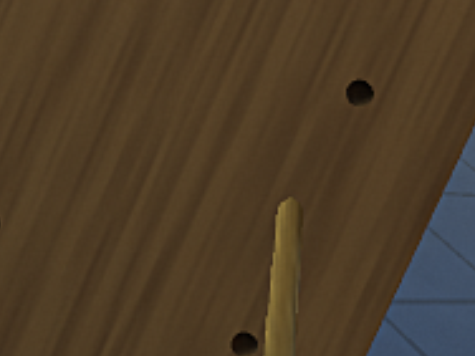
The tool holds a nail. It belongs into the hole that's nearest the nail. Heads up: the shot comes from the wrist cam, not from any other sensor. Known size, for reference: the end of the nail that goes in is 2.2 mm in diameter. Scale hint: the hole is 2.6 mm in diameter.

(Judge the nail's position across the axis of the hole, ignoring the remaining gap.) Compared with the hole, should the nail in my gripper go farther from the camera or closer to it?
It should go closer to the camera.

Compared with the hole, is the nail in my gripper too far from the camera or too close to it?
It's too far from the camera.

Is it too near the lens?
No

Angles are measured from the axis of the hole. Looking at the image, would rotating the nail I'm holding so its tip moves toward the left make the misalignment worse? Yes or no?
Yes

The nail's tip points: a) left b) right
a

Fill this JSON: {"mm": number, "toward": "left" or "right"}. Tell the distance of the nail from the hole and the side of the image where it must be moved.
{"mm": 2.5, "toward": "right"}
